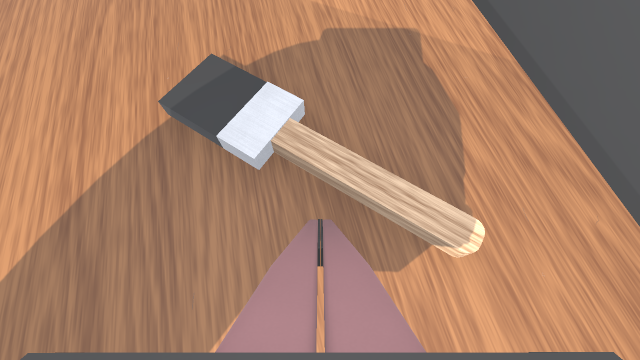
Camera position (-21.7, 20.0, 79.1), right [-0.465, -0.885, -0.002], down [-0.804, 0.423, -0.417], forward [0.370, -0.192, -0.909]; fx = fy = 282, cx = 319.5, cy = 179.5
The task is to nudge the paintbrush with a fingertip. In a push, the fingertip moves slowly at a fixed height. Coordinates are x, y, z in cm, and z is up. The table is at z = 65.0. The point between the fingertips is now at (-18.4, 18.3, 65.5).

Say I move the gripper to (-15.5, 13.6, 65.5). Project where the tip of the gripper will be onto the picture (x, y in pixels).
(369, 143)

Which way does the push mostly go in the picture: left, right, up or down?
up

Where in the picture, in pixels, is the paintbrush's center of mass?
(285, 136)

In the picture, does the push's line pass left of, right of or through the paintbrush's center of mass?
Right of it

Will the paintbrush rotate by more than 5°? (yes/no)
yes
